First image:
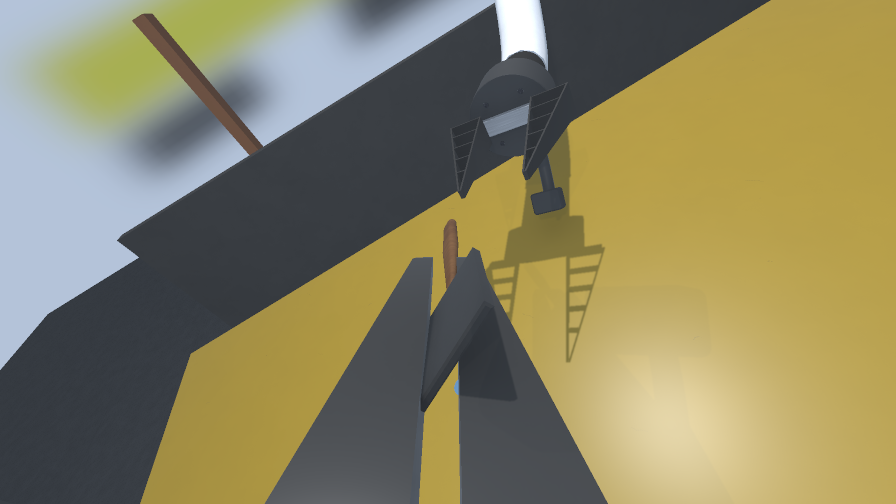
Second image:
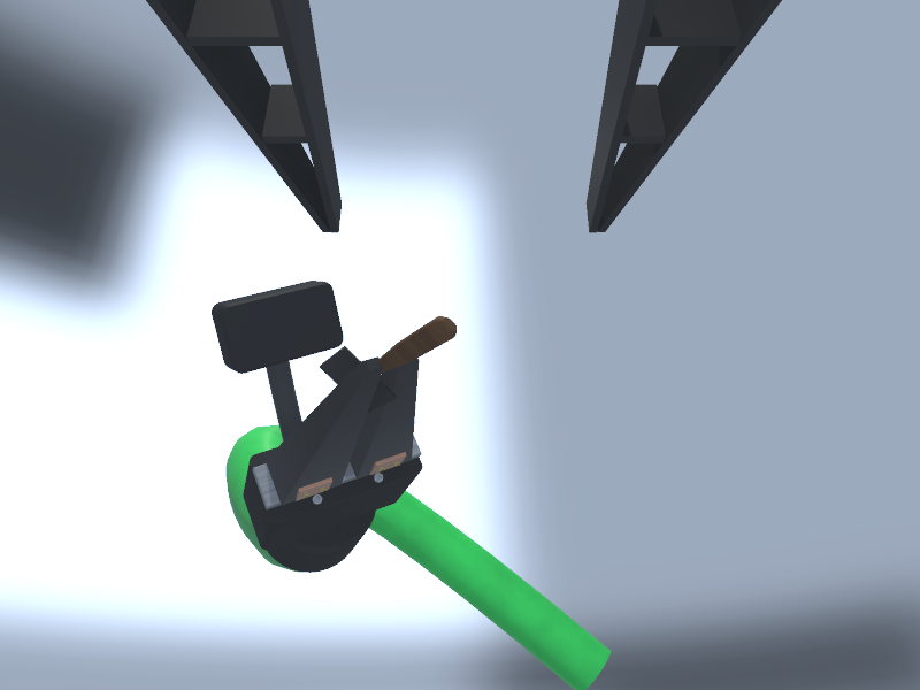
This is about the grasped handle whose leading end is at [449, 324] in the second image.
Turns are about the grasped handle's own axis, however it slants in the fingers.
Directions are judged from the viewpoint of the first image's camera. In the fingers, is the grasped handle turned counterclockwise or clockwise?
clockwise
